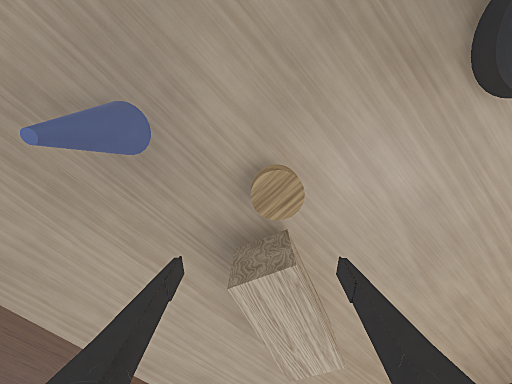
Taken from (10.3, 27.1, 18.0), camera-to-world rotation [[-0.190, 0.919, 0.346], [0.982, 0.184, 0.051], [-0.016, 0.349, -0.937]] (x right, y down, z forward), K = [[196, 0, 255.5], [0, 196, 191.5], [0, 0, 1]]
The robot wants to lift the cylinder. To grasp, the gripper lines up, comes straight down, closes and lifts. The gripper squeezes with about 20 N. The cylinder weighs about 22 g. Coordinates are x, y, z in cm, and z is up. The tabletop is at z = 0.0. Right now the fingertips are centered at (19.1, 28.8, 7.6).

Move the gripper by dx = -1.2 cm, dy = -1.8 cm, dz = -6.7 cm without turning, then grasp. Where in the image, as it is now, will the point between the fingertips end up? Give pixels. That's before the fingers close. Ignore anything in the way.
(243, 202)

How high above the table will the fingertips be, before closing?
0.9 cm

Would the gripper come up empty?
Yes.
